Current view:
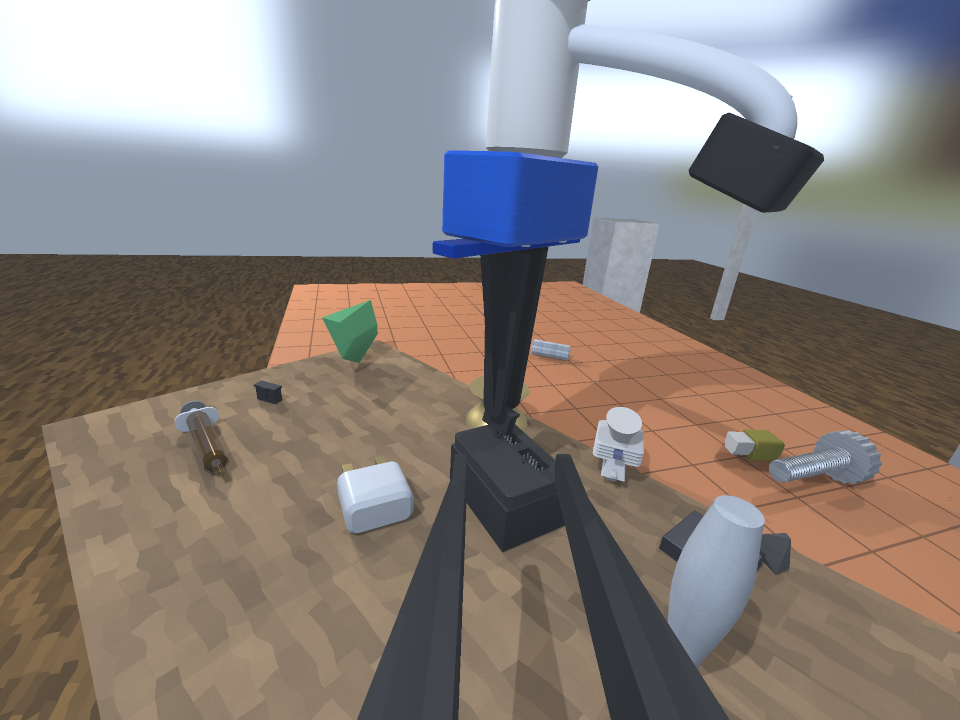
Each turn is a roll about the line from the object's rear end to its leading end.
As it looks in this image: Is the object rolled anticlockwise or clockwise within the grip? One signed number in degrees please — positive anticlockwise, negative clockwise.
0
